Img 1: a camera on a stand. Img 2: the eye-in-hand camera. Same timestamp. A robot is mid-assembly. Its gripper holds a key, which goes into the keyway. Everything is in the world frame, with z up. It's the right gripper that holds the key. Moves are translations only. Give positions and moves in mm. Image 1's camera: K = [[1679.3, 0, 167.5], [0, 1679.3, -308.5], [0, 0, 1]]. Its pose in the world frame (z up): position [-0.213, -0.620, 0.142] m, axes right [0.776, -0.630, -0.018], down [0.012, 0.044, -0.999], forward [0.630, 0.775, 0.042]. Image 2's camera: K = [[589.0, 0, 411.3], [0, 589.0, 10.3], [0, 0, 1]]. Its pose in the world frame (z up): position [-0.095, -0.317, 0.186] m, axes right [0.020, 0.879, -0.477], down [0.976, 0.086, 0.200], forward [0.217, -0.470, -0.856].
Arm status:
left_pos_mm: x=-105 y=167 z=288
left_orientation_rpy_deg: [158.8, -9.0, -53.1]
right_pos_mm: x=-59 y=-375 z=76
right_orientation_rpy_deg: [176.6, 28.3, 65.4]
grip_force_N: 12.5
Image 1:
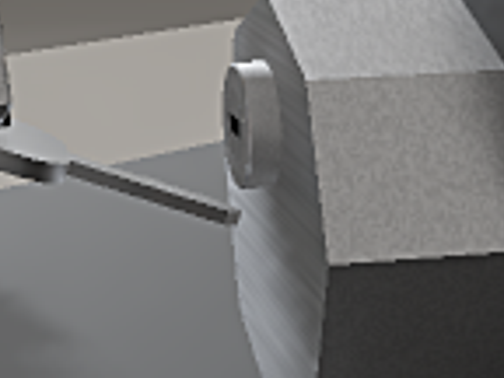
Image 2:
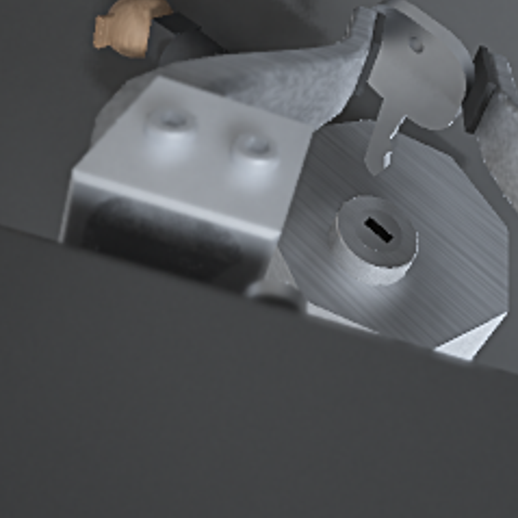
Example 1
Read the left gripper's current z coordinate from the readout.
288 mm

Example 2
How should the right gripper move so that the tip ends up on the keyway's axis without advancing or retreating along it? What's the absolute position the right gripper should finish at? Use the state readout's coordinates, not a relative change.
x=-53 y=-365 z=89

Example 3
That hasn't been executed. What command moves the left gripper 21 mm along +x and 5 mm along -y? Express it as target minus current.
x=21 y=-5 z=0
